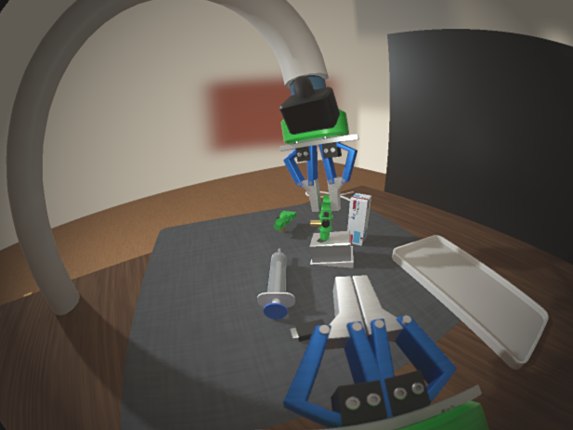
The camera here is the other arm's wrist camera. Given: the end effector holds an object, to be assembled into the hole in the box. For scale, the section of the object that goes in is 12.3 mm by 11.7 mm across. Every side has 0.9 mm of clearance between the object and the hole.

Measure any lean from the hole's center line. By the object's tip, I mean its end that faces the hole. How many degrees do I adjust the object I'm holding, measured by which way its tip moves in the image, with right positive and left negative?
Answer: 10°
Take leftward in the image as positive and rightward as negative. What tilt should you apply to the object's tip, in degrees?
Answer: -10°
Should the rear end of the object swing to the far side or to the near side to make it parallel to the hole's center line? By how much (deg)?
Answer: far side, 2 degrees
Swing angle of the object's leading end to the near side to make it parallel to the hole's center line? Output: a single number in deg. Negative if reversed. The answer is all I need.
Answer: 2
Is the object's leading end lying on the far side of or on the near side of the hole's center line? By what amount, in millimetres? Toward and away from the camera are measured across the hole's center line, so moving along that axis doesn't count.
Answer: Hard to tell from this view: somewhere between 6.0 mm to the near side and 5.0 mm to the far side. A closer look or another angle would help.
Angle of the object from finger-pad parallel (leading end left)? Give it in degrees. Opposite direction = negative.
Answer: 12
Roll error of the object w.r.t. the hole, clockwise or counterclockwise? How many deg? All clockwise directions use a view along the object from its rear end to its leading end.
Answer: Can't tell exactly from this view: probably between 15 degrees clockwise and 36 degrees counterclockwise. I'd look again from closer, or from another side.
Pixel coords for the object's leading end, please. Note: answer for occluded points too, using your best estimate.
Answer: (324, 238)
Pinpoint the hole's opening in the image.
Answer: (321, 240)
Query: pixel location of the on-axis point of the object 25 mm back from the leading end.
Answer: (325, 220)
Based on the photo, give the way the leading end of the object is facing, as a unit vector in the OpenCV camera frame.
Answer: [0.01, 0.91, 0.41]
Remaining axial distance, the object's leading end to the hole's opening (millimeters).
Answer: 1.2 mm
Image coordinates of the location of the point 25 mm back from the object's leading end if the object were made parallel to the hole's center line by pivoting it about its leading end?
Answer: (322, 220)
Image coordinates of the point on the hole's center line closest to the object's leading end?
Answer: (321, 239)
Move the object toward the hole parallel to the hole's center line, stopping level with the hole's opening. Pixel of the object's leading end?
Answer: (324, 238)
